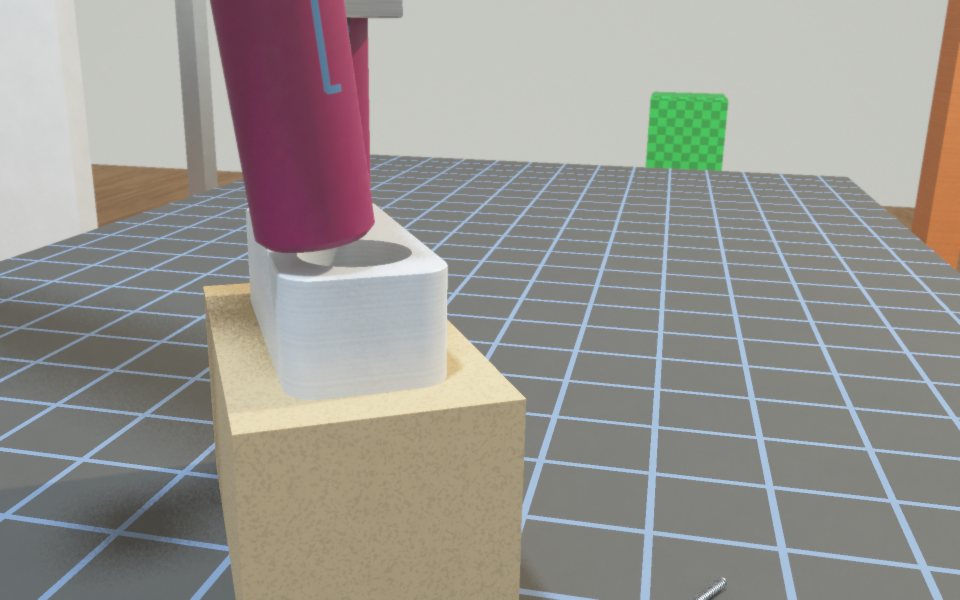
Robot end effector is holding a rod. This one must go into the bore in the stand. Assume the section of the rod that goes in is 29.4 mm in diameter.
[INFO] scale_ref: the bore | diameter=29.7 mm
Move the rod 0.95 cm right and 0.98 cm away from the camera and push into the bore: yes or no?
No. Swing the rod's rear end 7 degrees right and 2 degrees away from the camera, pivoting on its bottom. Then make that move, and guide it straight in.
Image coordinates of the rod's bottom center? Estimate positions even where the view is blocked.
(316, 237)
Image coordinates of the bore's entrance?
(354, 252)
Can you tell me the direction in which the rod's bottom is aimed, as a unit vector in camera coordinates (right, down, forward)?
[0.10, 0.94, 0.34]
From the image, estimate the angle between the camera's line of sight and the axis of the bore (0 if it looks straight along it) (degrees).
76
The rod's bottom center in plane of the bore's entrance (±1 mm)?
No
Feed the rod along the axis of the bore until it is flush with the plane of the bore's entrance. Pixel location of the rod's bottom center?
(317, 262)
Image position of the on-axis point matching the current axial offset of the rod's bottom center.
(354, 228)
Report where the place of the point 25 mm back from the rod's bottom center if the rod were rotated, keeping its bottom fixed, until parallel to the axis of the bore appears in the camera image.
(312, 134)
